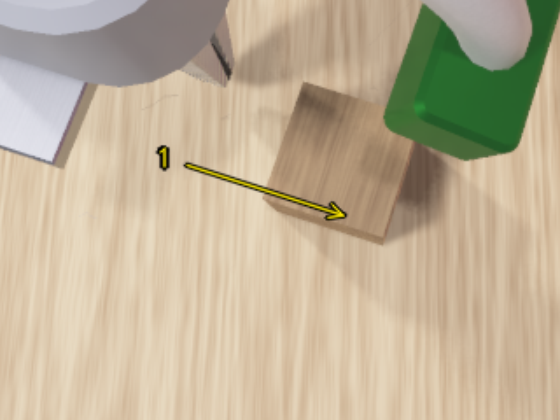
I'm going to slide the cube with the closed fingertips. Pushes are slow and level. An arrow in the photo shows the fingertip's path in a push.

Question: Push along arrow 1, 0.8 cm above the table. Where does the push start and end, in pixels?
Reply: From (186, 165) to (343, 215)

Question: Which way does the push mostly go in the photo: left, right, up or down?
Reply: right

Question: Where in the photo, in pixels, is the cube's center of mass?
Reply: (344, 167)

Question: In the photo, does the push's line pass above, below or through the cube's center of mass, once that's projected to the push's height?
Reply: Below it

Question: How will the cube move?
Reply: It slides, and turns counterclockwise by about 35° (seen from above).
